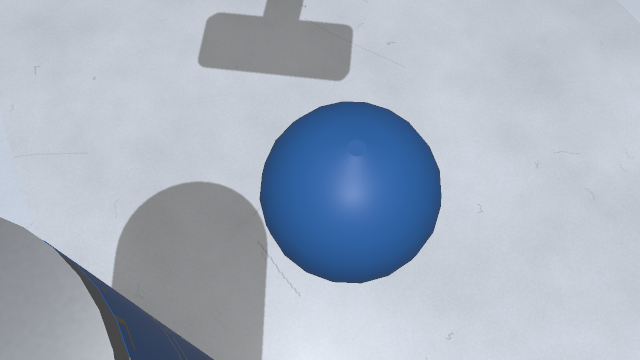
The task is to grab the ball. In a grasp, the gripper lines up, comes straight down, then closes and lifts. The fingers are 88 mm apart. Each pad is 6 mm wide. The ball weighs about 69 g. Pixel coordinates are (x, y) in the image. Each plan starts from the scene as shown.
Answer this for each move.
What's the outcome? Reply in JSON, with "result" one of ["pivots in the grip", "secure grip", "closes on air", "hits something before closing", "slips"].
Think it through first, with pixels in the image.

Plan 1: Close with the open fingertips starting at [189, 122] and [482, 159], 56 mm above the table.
Way in: clear.
The fingers overlap it by 5 mm from their tips.
They meet a corner or a slope.
That's too steep for friction to hold.
Answer: {"result": "slips"}

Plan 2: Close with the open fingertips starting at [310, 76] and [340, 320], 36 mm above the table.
Way in: clear.
The fingers overlap it by 24 mm from their tips.
Width at the pads: 56 mm
Once gripped, the pads press on it about 15° from head-on.
Weight: about 69 g
Center of mass: [349, 192], 9 mm horizontally from the middle of where it's gripped
The pads can hold that.
Answer: {"result": "secure grip"}
